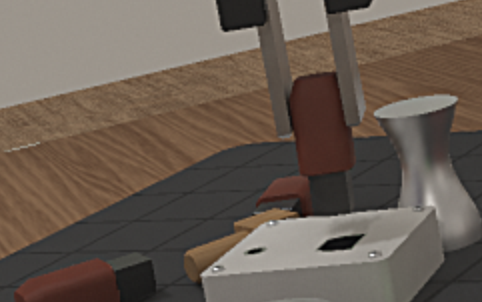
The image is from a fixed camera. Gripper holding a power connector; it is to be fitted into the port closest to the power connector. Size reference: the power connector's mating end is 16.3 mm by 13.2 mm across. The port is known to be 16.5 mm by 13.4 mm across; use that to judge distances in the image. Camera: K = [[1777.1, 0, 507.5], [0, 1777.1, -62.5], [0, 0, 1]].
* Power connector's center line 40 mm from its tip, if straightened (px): (313, 100)
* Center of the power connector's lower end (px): (334, 211)
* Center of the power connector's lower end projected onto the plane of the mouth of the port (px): (340, 243)
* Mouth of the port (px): (340, 243)
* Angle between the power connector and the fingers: 5 degrees
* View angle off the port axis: 75 degrees
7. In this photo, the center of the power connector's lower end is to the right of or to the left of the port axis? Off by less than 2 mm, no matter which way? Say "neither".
neither
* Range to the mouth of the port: 63.2 cm
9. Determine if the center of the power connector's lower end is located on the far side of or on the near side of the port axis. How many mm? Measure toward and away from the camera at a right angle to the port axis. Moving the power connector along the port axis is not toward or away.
Hard to tell from this view: somewhere between 8.0 mm to the near side and 3.0 mm to the far side. A closer look or another angle would help.
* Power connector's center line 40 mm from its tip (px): (318, 98)
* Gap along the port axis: 11.4 mm
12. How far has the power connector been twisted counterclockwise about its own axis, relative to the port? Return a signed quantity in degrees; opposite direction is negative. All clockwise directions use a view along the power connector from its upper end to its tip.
15
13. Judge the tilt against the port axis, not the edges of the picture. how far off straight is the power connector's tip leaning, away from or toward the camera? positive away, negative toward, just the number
-4°
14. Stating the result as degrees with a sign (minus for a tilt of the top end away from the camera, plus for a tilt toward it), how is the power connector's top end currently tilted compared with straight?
-4°
